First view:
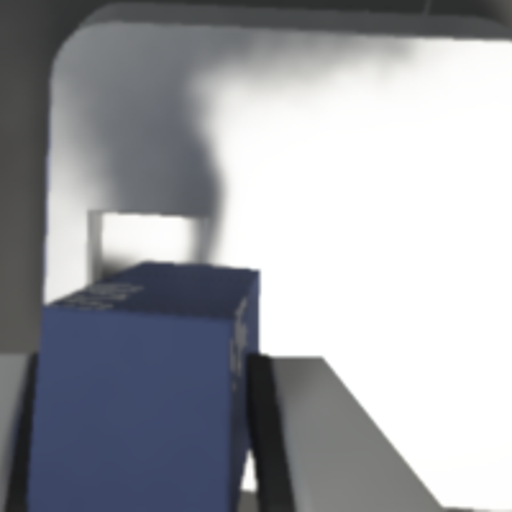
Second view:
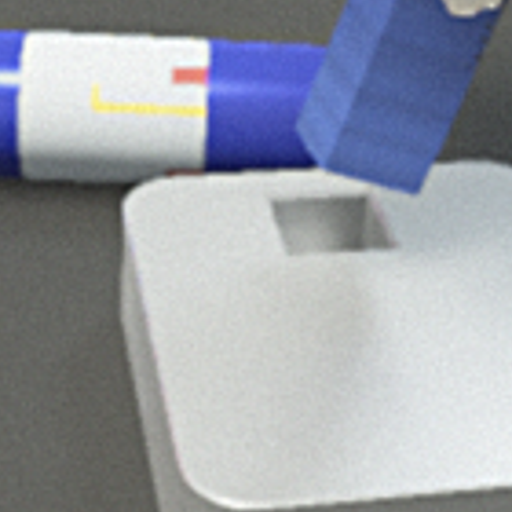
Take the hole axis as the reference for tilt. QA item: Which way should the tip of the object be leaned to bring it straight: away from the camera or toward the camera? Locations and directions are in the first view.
The tip should be leaned 19° toward the camera.
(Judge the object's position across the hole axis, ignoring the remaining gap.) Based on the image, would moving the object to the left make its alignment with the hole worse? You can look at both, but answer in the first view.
No
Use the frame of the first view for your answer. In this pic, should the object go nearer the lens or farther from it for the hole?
Farther
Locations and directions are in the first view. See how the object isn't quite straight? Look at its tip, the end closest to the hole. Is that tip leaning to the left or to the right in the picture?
Right
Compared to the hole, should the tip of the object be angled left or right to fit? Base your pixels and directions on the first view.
Left.
